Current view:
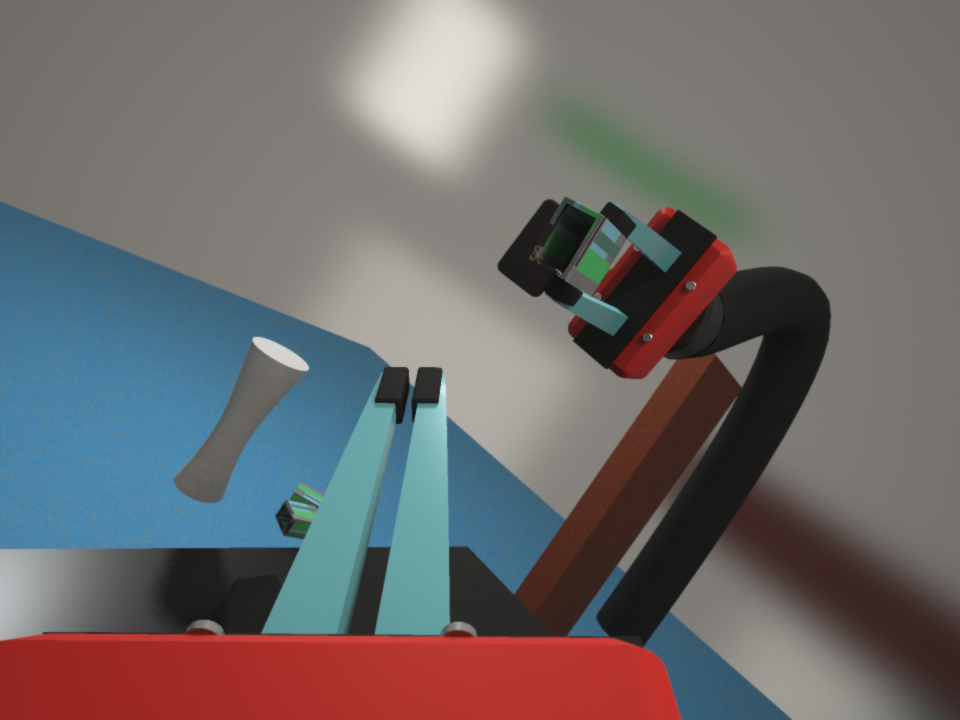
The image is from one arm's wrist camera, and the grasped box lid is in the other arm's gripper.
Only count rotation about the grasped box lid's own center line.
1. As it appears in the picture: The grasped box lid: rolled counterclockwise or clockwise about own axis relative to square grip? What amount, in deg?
Counterclockwise, 8°
